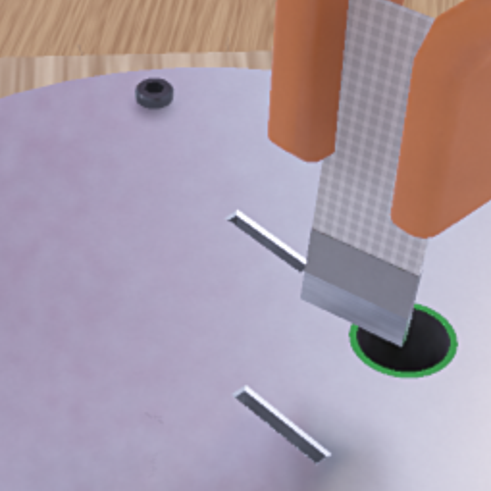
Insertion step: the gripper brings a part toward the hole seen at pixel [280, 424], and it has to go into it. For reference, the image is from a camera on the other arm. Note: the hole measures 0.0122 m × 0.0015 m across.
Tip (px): (352, 319)
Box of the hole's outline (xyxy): [235, 388, 327, 461]
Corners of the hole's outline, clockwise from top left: (235, 394), (245, 388), (327, 454), (316, 461)
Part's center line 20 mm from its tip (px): (381, 172)
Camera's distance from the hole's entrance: 15.3 cm
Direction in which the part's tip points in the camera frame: [-0.03, 0.64, 0.77]
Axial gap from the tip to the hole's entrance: 8.7 mm
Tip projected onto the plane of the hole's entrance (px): (344, 376)
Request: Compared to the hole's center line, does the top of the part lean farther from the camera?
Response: No
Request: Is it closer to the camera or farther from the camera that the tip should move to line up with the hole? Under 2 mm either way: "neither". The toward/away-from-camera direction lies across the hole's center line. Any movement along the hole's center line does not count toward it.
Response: Closer
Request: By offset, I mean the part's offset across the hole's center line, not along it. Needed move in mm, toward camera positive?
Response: 7.8 mm
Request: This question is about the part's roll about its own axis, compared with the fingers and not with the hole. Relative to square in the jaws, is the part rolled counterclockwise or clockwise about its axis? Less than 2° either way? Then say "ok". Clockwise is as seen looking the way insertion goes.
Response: Counterclockwise
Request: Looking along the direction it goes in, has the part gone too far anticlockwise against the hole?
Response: Yes
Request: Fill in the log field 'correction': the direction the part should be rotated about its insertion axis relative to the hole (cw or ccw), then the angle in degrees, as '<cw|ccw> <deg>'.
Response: cw 16
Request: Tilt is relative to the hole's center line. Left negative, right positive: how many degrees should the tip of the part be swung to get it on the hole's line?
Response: 2°
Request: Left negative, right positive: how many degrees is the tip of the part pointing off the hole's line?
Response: -2°
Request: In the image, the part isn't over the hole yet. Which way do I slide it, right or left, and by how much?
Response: Left, 6.2 mm
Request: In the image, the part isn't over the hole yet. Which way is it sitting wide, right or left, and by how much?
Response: Right, 6.2 mm
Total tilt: 3°
